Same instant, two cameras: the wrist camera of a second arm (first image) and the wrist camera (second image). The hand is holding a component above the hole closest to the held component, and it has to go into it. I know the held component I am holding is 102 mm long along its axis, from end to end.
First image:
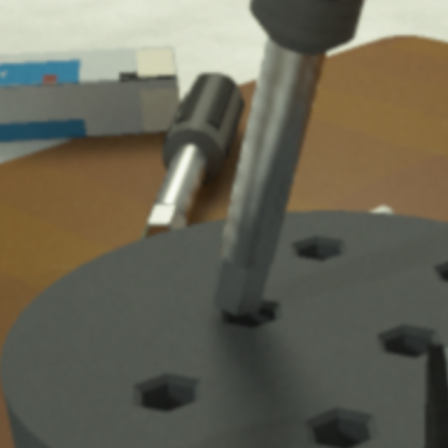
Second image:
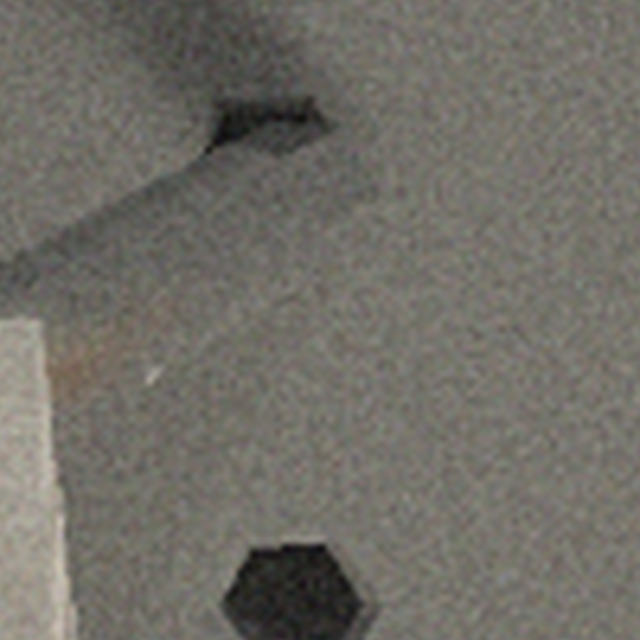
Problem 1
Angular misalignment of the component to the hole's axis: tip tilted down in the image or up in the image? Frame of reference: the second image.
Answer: down
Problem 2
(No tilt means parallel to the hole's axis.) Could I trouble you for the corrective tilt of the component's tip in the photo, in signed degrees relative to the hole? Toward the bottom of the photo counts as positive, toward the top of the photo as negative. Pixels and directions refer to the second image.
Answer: -2°
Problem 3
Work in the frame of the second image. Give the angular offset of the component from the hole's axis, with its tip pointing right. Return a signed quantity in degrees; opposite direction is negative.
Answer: 18
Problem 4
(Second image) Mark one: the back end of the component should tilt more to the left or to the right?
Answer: right
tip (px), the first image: (235,302)
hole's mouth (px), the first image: (251,312)
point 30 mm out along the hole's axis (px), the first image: (238,138)
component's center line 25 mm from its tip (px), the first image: (266,174)
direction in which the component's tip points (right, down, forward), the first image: [-0.29, 0.74, 0.61]
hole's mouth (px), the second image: (266,181)
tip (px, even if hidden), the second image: (313,186)
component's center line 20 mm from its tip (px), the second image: (173,264)
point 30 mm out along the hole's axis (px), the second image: (218,327)
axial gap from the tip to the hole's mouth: 1.3 mm
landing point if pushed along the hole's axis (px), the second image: (315,180)
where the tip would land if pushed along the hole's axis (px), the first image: (235,309)
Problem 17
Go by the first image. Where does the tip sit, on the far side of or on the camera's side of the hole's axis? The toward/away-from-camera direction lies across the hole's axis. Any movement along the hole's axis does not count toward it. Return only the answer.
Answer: far side
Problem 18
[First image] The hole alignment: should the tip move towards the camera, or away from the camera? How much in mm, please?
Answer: towards, 1.4 mm
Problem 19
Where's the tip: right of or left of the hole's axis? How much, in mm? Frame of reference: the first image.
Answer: left, 2.5 mm
